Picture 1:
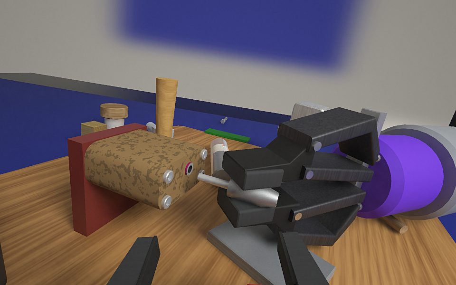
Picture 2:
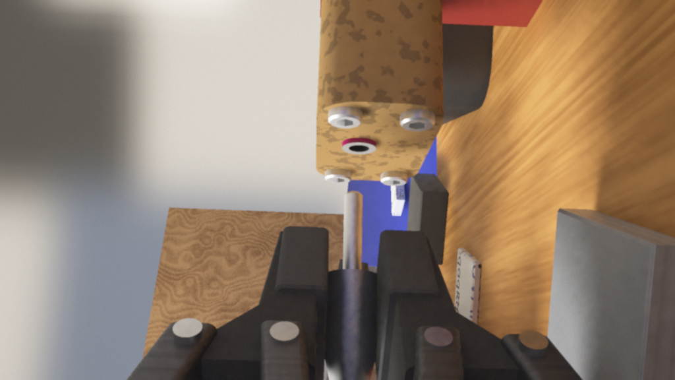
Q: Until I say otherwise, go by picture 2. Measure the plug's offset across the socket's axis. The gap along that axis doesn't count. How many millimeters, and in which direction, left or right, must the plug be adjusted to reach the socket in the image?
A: 0.9 mm, right

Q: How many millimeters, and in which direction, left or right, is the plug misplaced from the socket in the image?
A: 0.9 mm, left

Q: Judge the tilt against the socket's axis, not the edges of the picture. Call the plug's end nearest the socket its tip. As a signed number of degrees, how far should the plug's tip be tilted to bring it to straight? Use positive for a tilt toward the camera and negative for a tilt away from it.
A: +2°

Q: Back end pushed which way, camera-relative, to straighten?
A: Away from the camera.

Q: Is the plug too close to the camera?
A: No.

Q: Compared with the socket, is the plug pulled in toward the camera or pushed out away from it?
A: Pushed out

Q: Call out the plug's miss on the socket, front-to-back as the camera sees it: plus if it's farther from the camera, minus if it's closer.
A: +6.0 mm
